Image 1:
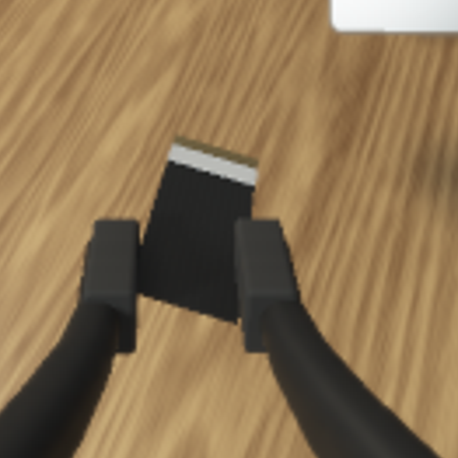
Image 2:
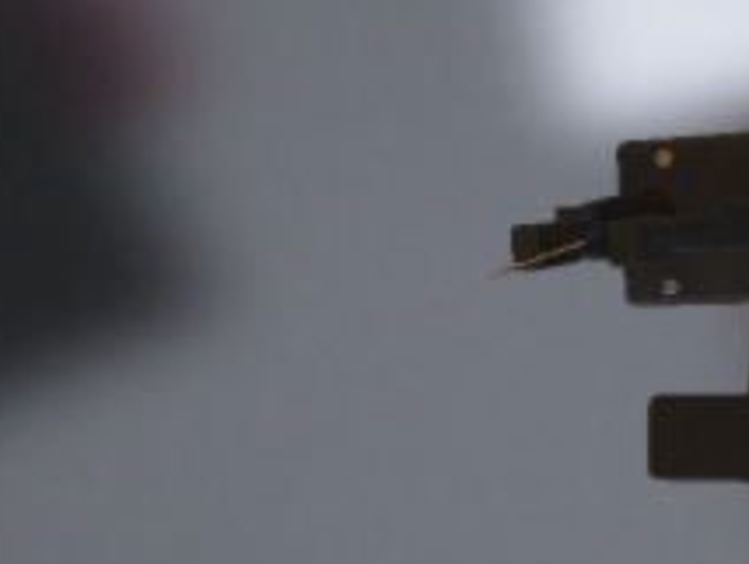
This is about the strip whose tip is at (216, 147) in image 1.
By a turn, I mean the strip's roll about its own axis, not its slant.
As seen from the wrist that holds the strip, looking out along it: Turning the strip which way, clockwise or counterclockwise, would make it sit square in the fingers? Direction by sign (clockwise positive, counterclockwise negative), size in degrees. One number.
-15

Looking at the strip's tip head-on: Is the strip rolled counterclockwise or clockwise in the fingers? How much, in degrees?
counterclockwise, 15°

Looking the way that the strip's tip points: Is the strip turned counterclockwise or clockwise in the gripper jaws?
clockwise

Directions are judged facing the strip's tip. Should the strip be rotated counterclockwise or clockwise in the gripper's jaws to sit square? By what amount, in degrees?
clockwise, 15°
